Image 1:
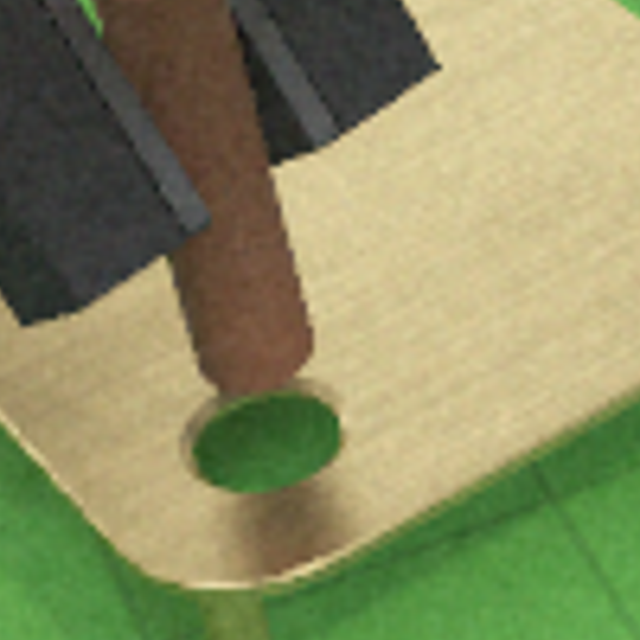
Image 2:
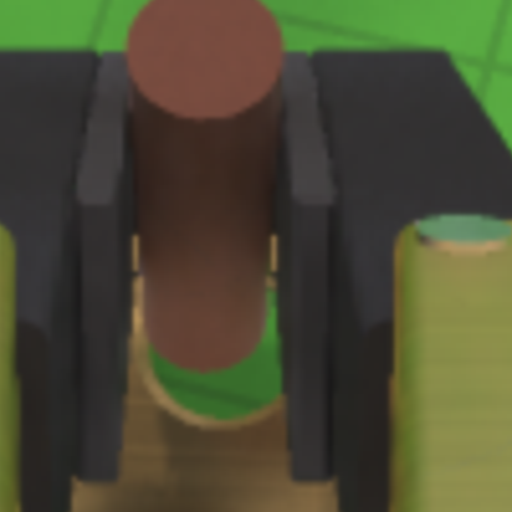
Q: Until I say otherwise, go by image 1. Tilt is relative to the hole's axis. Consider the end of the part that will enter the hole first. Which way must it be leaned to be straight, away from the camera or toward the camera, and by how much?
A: Toward the camera, 7°
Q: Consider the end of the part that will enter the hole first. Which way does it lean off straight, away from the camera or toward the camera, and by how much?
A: Away from the camera, 7°
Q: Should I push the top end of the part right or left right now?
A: Right
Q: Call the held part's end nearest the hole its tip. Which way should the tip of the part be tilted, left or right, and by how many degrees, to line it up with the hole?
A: Left, 3 degrees
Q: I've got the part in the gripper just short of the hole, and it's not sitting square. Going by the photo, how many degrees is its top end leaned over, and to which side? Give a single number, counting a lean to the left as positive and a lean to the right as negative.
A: 3°
